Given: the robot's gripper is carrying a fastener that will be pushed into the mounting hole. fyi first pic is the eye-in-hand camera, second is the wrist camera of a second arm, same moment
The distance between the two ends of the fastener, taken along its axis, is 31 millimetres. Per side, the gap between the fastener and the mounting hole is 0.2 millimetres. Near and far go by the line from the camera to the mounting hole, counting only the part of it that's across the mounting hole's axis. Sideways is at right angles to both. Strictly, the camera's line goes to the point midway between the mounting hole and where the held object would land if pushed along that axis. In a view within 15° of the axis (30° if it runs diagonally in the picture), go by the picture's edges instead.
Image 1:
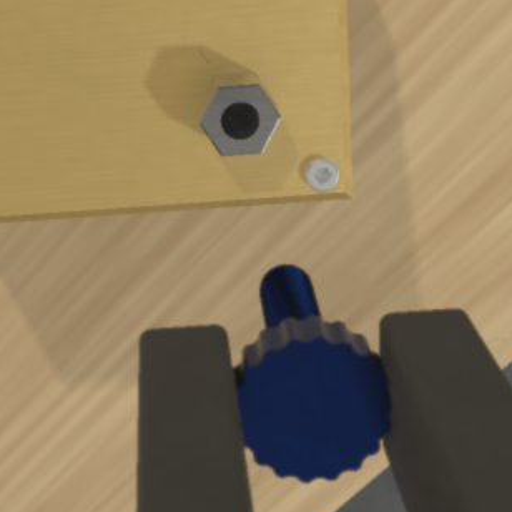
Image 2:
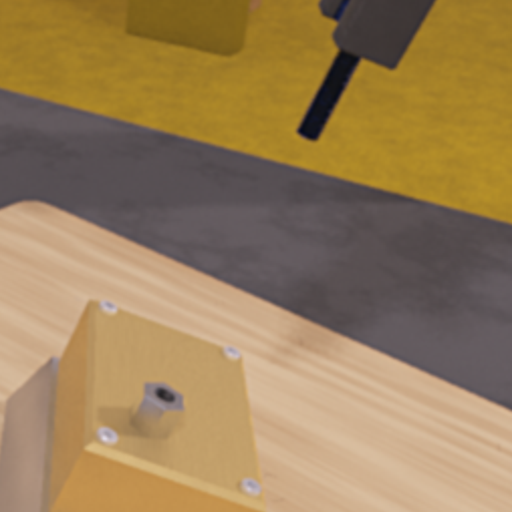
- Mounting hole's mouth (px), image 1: (240, 121)
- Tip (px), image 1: (285, 287)
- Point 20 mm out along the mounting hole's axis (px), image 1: (248, 150)
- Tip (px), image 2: (306, 135)
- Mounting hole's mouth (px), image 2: (164, 395)
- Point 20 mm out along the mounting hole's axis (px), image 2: (198, 336)
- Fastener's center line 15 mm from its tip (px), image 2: (338, 75)
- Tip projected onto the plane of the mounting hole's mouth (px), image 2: (161, 393)
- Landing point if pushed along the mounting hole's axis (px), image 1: (240, 126)
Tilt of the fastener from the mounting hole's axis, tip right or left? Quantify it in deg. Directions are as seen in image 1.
Right, 1 deg
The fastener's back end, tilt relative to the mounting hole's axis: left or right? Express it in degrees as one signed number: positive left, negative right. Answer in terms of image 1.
+1
